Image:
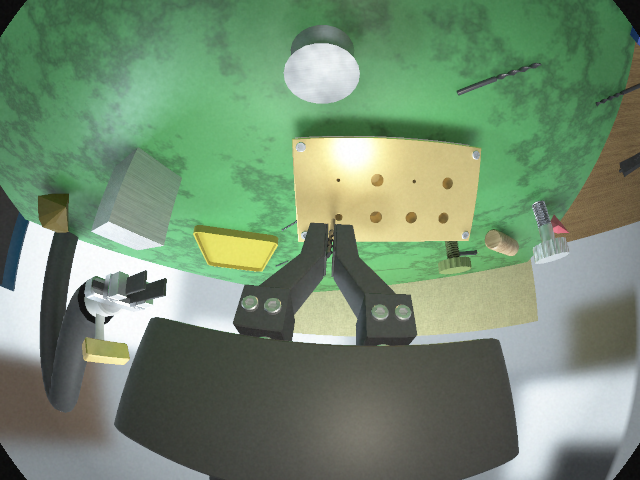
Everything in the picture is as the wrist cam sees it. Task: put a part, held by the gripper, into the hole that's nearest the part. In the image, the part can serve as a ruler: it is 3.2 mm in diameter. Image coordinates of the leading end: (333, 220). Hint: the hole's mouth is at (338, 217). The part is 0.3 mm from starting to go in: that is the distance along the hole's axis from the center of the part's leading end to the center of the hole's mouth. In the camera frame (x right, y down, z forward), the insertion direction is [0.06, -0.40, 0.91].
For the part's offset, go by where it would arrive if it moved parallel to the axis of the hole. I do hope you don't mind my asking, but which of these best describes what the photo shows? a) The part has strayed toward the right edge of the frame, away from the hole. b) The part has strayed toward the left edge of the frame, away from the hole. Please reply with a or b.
b
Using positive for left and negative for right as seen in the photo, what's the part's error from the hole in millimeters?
+3.5 mm
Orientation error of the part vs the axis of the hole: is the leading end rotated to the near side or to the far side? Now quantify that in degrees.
5.7° to the far side
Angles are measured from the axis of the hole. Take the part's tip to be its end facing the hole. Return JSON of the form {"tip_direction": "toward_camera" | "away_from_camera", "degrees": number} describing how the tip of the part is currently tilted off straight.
{"tip_direction": "away_from_camera", "degrees": 5.7}
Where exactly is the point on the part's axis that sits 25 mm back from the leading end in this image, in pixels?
(331, 231)
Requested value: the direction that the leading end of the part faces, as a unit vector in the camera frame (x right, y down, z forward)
[0.08, -0.31, 0.95]
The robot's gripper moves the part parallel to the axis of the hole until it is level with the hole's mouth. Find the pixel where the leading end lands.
(333, 220)
